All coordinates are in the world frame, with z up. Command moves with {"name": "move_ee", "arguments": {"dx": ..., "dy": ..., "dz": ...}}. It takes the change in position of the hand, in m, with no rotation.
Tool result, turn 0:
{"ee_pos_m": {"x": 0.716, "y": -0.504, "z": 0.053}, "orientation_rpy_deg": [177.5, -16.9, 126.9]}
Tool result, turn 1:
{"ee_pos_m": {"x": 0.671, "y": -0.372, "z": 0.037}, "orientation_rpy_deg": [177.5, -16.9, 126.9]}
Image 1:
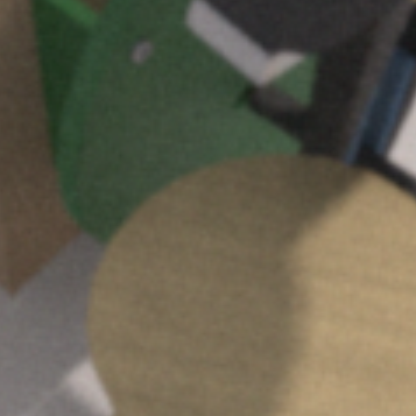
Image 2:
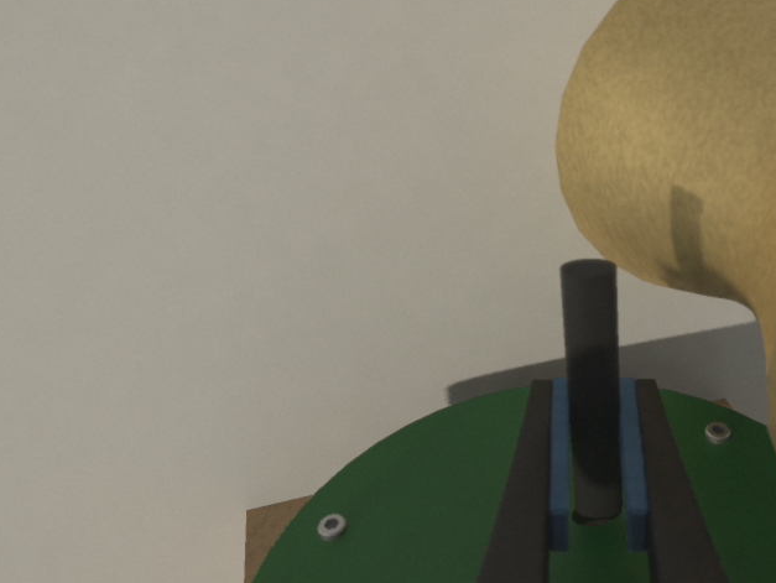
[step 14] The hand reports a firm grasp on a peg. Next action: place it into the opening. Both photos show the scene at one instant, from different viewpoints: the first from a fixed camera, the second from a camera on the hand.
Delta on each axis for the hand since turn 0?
{"x": -0.045, "y": 0.132, "z": -0.016}
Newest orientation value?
[177.5, -16.9, 126.9]
